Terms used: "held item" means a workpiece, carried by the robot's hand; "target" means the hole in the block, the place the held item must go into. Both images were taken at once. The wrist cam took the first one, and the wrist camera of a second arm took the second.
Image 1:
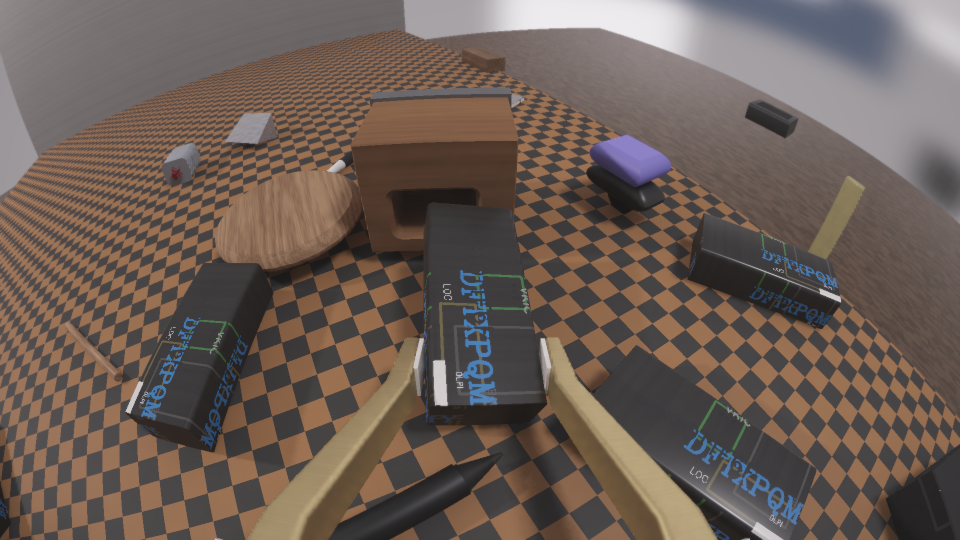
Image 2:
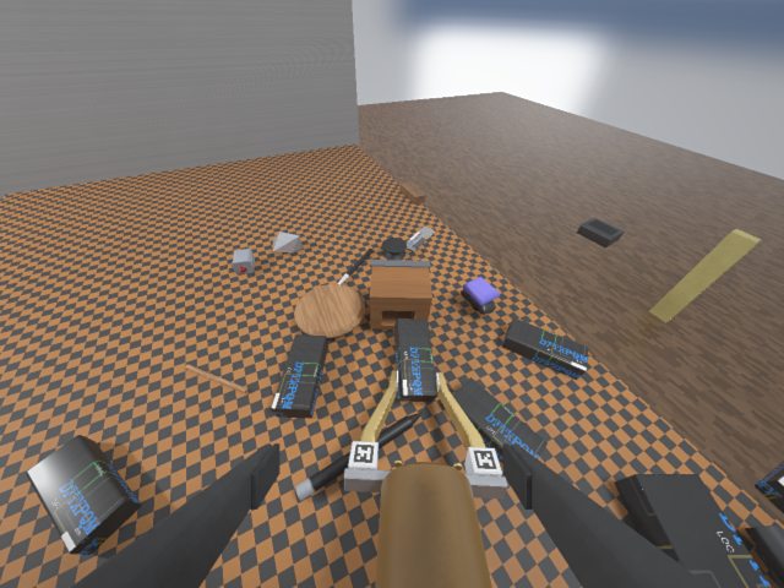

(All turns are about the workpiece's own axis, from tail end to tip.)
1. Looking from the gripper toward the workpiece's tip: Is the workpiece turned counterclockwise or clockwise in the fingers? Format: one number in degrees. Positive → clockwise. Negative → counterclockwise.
+12
